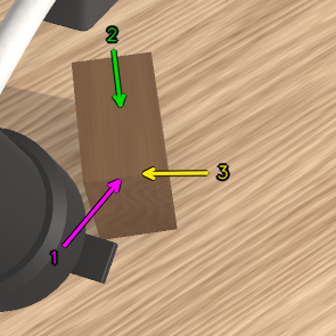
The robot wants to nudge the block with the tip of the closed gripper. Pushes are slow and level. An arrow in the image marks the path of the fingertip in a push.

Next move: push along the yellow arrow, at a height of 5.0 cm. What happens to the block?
It slides, and turns clockwise by about 25° (seen from above).

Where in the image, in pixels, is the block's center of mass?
(125, 147)

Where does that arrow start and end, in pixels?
From (206, 173) to (144, 173)
